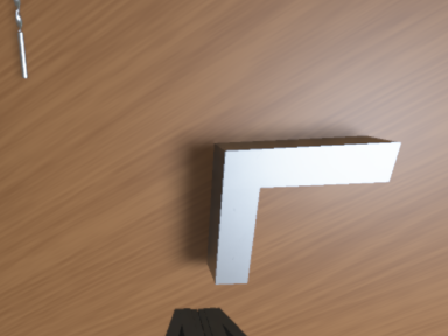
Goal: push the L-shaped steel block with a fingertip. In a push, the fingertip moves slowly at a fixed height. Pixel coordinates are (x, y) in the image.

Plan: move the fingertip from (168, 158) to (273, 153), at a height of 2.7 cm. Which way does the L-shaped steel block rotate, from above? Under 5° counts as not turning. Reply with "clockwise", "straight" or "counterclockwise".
clockwise
